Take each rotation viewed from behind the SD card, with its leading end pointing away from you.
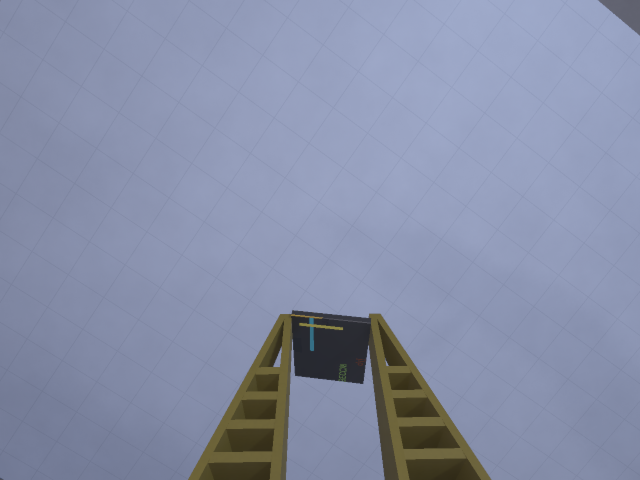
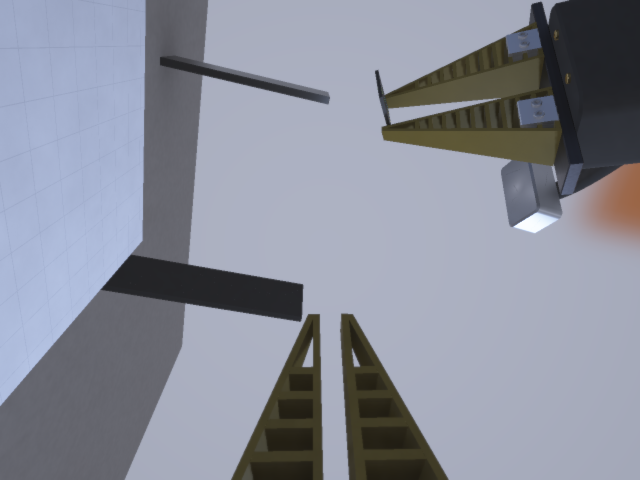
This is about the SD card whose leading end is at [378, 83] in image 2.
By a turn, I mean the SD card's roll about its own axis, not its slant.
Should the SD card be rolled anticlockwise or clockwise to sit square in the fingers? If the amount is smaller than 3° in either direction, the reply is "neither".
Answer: Anticlockwise
